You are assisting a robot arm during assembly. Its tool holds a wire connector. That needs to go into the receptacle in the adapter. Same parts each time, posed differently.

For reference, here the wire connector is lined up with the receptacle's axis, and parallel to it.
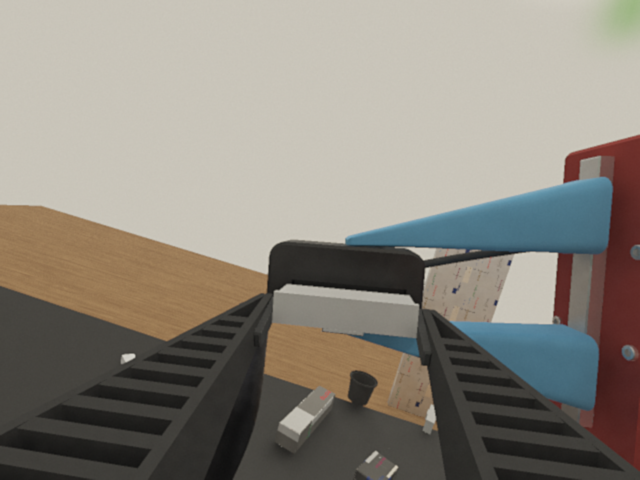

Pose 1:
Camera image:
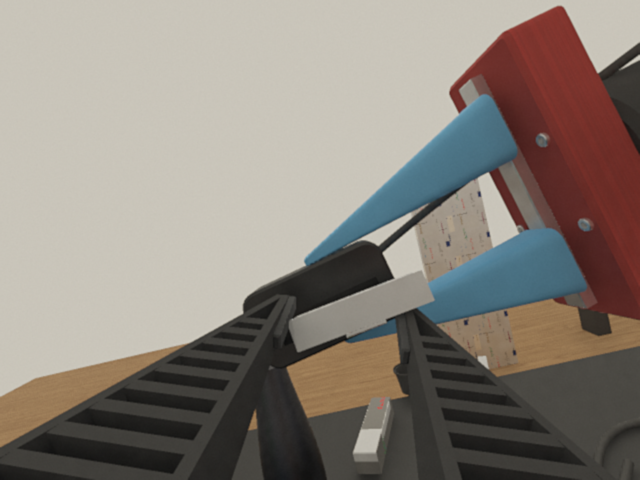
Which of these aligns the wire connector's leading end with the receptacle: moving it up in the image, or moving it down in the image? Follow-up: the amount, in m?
0.0041 m down
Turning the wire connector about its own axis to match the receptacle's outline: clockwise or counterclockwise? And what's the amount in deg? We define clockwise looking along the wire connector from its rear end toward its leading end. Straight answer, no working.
3.6 degrees counterclockwise
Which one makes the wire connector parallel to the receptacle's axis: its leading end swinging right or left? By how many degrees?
3.0 degrees left
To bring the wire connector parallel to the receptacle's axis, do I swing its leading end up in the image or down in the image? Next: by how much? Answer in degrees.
8.0 degrees up
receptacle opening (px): x=329, y=311

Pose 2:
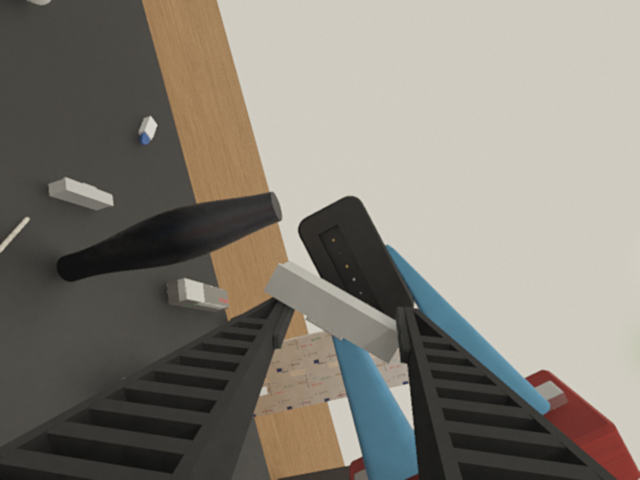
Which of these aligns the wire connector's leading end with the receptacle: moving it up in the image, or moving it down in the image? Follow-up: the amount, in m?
0.0067 m up
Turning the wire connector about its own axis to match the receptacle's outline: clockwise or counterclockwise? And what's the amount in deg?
33.4 degrees clockwise
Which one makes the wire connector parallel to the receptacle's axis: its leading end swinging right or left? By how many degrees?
0.1 degrees left
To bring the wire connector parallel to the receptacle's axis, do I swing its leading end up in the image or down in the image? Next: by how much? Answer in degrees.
3.1 degrees down
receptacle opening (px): x=350, y=273

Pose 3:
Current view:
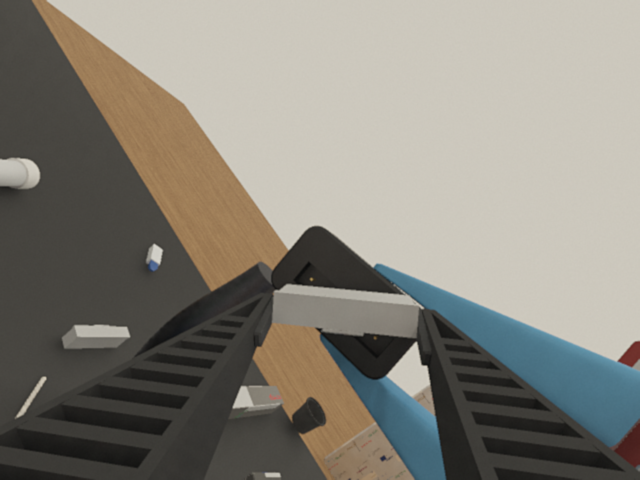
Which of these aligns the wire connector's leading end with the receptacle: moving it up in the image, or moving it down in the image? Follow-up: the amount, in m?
0.0020 m down
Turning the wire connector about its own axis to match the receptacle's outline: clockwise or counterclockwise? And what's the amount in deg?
35.3 degrees clockwise
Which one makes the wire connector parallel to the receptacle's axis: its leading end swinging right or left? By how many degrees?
8.0 degrees right
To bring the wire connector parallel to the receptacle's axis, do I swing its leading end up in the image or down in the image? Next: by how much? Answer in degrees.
11.0 degrees down
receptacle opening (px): x=341, y=307

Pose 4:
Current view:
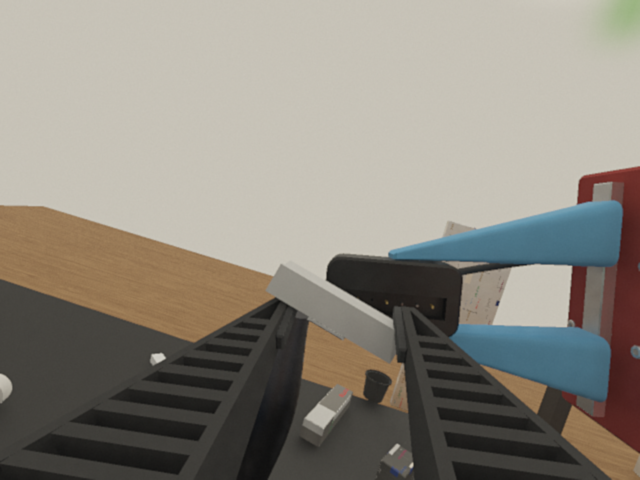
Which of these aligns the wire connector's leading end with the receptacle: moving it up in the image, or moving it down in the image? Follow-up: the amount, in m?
0.0074 m down
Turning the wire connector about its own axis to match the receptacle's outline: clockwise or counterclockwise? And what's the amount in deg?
25.8 degrees counterclockwise
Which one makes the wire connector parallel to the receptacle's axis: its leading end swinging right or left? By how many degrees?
2.8 degrees right
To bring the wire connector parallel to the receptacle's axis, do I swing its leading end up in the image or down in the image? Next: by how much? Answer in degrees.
0.2 degrees down
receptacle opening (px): x=395, y=304

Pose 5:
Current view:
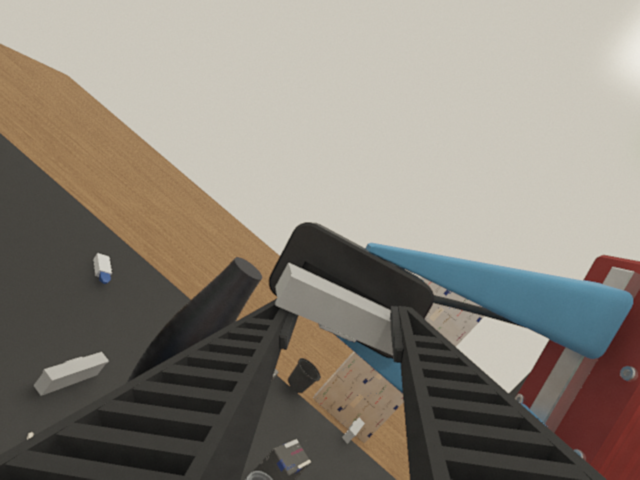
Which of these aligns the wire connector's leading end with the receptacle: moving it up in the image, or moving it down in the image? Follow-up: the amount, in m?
0.0021 m down
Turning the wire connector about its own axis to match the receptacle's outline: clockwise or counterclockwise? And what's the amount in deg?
0.5 degrees counterclockwise
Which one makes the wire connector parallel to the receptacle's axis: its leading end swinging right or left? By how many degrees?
17.0 degrees right
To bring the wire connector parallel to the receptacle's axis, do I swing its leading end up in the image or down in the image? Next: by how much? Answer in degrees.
10.8 degrees down
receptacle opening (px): x=349, y=299

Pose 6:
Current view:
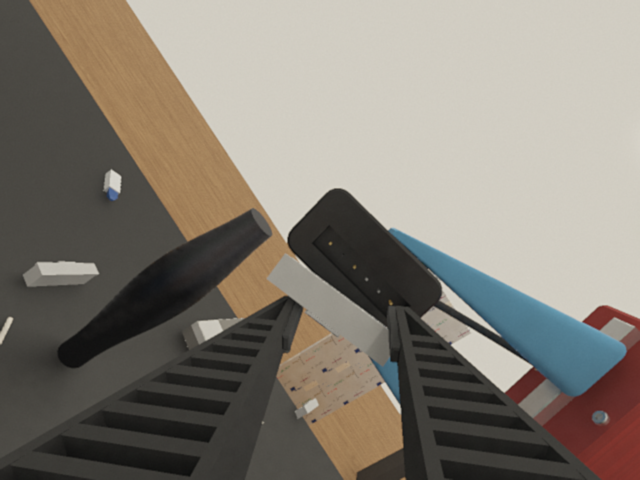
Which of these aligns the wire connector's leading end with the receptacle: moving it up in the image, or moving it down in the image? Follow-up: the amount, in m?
0.0083 m up
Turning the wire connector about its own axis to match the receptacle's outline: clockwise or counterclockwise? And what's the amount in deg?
8.8 degrees clockwise
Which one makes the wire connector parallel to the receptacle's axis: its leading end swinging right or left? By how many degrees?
4.3 degrees right
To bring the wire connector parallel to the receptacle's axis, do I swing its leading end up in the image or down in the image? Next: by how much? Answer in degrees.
8.5 degrees up
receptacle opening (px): x=360, y=274

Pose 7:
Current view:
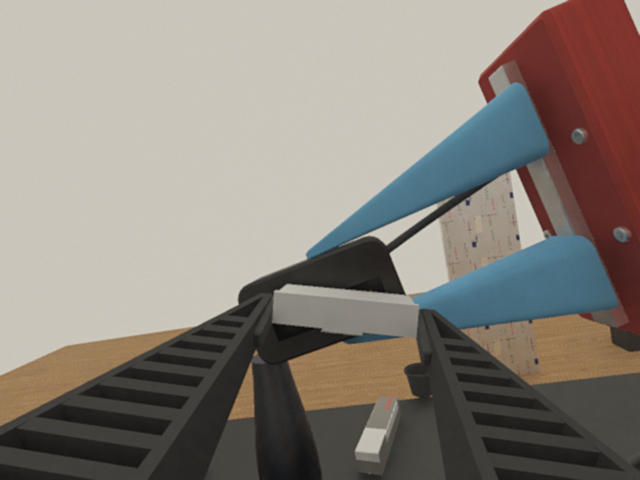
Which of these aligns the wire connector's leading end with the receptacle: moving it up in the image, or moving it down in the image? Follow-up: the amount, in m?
0.0030 m down
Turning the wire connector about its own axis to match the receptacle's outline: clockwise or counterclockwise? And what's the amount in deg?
25.9 degrees counterclockwise
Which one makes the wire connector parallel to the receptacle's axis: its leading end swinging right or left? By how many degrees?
0.0 degrees
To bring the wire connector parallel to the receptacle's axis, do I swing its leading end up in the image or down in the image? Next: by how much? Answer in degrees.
0.0 degrees
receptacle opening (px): x=328, y=309
